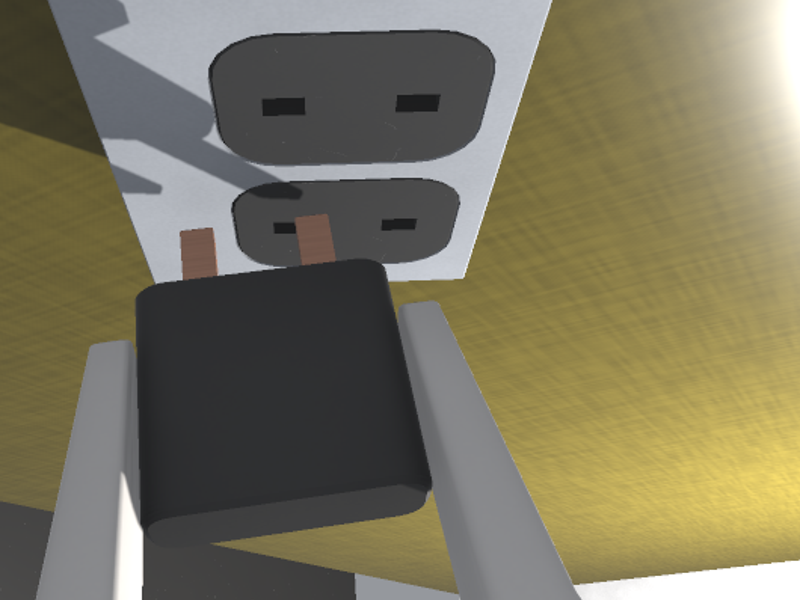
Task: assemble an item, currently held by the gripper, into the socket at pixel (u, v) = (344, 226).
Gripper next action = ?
Tilt the item's back end 6° to the left and 9° away from the viewer, pivoting on its leading end. Shift the item 17.9 mm to the right and 8.4 mm away from the viewer. Then slide it straight in.
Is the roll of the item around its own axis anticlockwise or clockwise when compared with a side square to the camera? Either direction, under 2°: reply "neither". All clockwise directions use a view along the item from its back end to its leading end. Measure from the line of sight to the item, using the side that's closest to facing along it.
neither
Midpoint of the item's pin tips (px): [254, 226]
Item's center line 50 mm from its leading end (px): [284, 470]
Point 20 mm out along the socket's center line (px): [349, 316]
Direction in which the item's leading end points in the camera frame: [-0.14, -0.80, 0.58]
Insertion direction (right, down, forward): [-0.04, -0.89, 0.46]
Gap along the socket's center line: 4.1 mm
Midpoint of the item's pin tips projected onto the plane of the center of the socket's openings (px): [254, 208]
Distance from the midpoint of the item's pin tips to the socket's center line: 19.7 mm
